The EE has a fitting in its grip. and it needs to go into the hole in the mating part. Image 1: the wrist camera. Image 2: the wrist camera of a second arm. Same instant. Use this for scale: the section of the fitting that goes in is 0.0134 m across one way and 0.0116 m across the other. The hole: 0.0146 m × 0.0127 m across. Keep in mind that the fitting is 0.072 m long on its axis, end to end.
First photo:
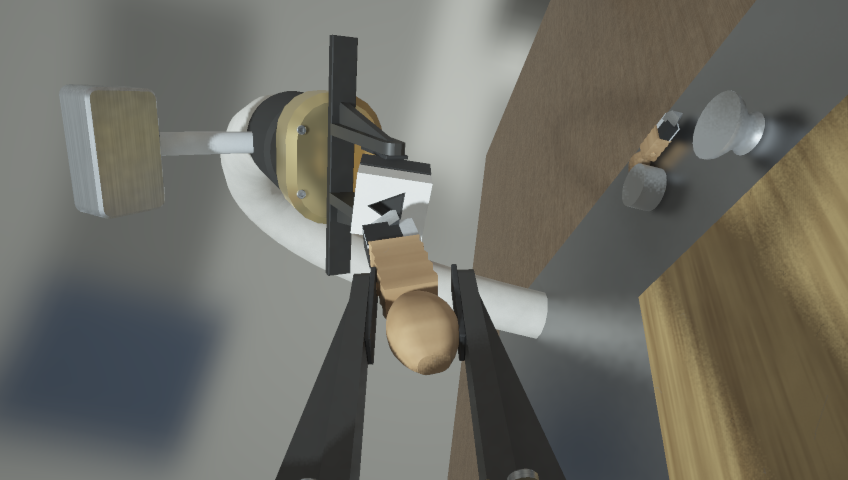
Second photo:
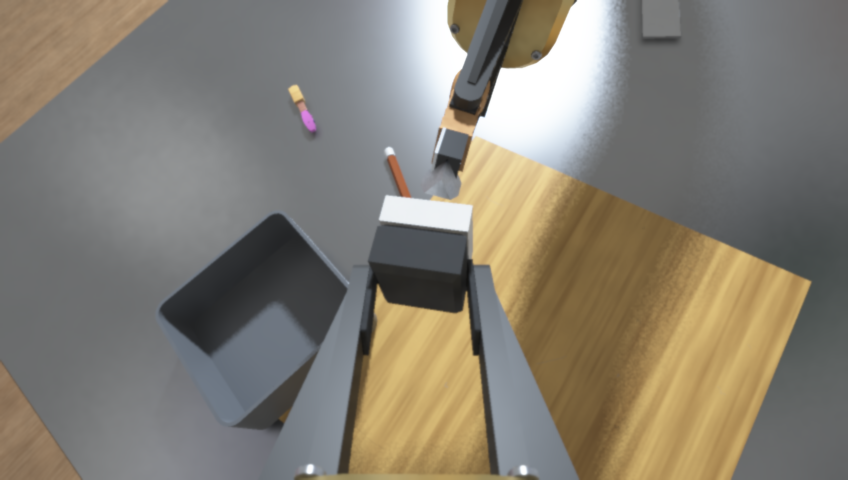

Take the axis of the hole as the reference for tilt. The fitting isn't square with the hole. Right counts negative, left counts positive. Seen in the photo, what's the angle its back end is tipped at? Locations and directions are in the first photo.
-12.7°
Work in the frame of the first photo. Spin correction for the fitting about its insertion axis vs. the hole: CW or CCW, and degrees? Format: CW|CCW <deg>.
CW 11.3
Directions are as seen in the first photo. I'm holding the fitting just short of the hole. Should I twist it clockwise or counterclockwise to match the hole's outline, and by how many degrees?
Clockwise, 11.3 degrees.
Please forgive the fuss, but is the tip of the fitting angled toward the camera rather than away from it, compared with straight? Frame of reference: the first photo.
Yes
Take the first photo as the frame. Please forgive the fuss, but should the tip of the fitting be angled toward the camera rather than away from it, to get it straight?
No
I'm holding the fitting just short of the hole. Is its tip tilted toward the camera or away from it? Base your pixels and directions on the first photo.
Toward the camera.
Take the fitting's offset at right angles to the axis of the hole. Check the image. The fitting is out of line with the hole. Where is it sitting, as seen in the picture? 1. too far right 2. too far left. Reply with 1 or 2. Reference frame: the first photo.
2
